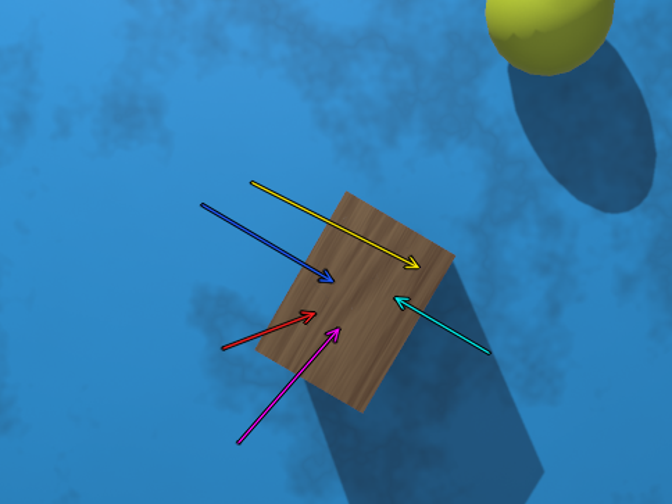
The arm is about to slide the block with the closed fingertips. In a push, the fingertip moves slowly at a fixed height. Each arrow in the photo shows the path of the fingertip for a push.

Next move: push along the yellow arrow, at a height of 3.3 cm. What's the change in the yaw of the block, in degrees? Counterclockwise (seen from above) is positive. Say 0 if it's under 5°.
-59
